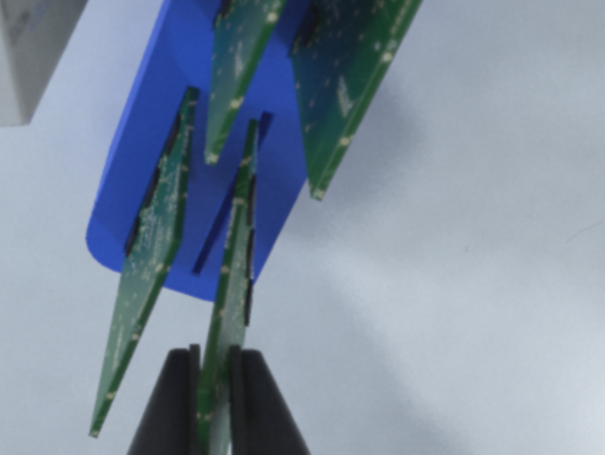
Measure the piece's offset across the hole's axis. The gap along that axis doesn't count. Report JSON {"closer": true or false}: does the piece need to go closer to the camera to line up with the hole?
{"closer": false}

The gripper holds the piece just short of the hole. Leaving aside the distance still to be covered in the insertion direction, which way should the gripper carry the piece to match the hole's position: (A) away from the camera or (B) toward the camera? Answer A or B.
A

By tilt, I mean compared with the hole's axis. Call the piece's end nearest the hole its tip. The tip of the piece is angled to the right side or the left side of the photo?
It is angled to the right side.

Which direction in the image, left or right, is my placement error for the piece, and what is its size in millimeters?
Right, 5 mm

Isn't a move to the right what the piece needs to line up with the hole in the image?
No

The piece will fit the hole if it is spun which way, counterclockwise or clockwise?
clockwise

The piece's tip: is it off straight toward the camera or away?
Toward, by 10°.
